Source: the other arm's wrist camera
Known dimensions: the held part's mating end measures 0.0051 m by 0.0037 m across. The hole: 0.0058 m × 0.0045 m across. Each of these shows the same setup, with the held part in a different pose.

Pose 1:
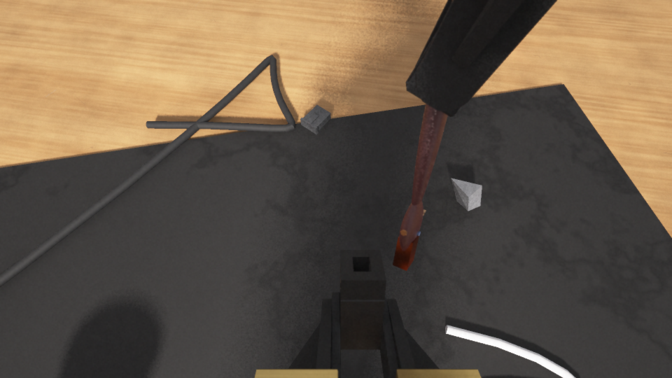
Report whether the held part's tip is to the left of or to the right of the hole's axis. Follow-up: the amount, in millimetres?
Right, 10.3 mm

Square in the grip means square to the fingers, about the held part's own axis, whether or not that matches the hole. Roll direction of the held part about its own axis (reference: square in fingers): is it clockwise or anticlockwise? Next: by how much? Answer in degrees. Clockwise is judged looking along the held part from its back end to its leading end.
Clockwise, 20 degrees

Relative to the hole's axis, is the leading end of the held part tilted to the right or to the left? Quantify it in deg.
Left, 5 degrees

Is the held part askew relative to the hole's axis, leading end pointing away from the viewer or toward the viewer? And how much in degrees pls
Toward, 2 degrees
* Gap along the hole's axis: 0.4 mm

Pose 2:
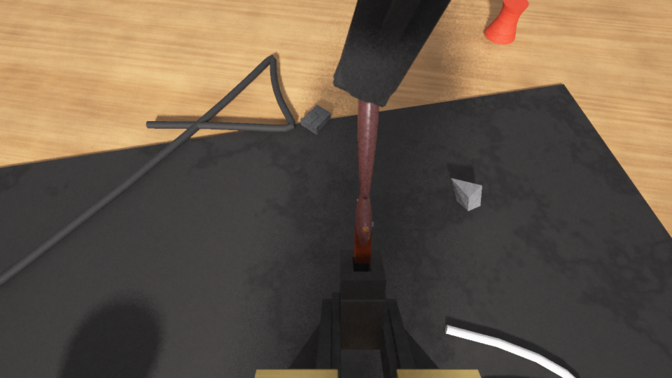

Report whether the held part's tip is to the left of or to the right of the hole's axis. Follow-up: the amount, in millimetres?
0.0 mm

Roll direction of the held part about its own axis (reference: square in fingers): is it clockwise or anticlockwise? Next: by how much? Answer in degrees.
0 degrees

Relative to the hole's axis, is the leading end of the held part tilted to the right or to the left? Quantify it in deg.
0 degrees

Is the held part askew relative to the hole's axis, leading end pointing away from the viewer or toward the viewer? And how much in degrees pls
0 degrees
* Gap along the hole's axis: 2.1 mm

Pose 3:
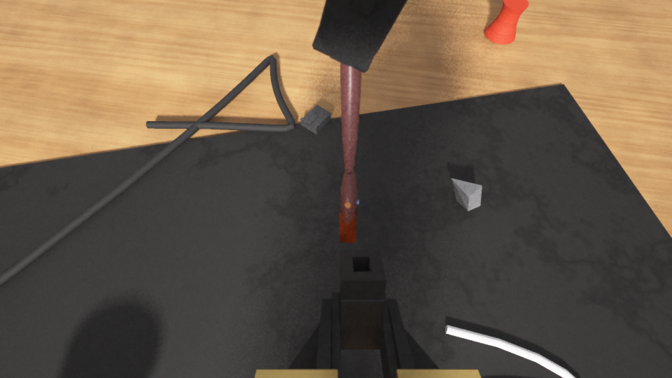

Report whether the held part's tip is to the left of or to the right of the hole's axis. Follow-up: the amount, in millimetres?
Left, 3.6 mm

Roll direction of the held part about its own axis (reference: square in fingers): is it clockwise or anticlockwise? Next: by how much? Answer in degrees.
Clockwise, 4 degrees

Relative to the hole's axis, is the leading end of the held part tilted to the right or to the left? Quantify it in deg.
0 degrees

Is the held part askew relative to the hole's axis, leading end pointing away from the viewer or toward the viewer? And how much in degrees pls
0 degrees
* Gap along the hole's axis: 8.3 mm

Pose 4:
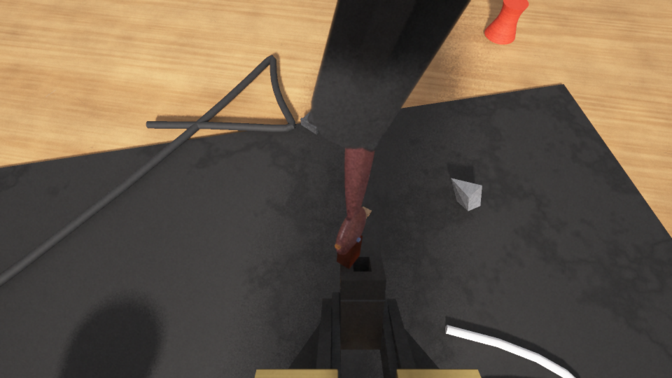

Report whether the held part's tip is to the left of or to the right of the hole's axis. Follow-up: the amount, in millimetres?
Left, 3.4 mm

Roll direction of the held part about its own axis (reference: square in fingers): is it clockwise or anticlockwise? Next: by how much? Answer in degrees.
Clockwise, 23 degrees

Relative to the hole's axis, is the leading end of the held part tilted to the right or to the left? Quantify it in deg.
Left, 3 degrees

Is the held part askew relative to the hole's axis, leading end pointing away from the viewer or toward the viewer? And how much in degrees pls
Away, 19 degrees
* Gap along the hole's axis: 1.1 mm
